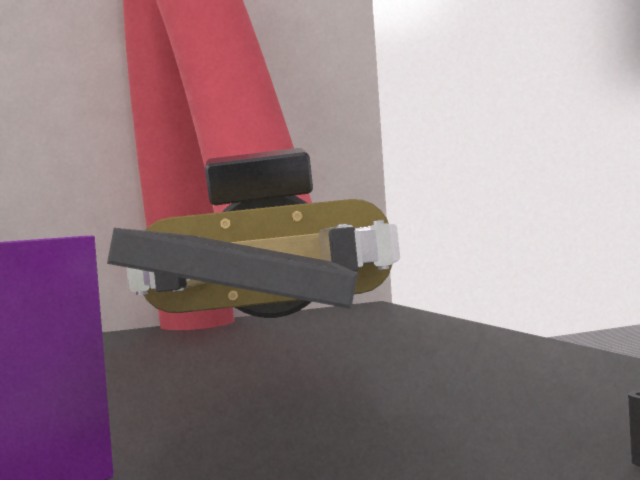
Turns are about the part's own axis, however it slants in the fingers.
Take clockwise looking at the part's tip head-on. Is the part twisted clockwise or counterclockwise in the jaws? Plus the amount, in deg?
16.6° clockwise
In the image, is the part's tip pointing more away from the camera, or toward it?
Toward
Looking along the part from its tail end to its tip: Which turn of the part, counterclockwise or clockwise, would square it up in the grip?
Clockwise
